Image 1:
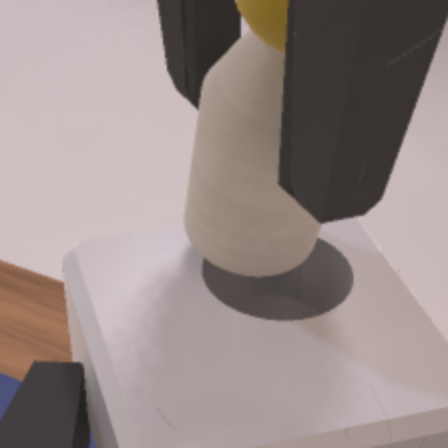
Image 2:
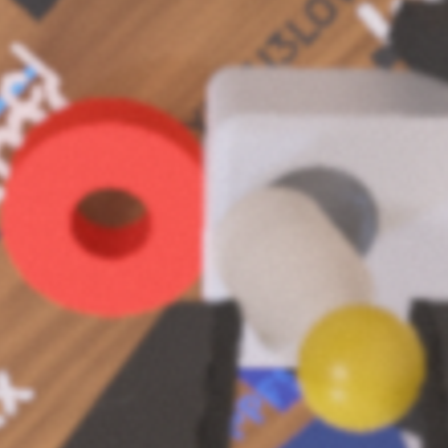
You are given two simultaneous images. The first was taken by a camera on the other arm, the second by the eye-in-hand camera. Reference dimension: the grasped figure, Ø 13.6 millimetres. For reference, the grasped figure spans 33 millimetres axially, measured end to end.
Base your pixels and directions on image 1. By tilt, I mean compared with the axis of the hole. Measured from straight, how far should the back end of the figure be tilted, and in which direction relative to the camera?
13°, away from the camera
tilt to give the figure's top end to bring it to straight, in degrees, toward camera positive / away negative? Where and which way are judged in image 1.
-13°
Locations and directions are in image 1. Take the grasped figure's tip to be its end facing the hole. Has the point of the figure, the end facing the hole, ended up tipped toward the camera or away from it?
Away from it
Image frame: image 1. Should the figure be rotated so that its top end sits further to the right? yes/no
no
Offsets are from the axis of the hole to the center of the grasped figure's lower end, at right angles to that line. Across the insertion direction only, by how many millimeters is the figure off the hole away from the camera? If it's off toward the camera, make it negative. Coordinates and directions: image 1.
+4.7 mm
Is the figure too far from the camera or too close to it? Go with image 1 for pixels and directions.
Too far from the camera, by 4.7 mm.
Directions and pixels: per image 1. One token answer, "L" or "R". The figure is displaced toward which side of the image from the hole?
L
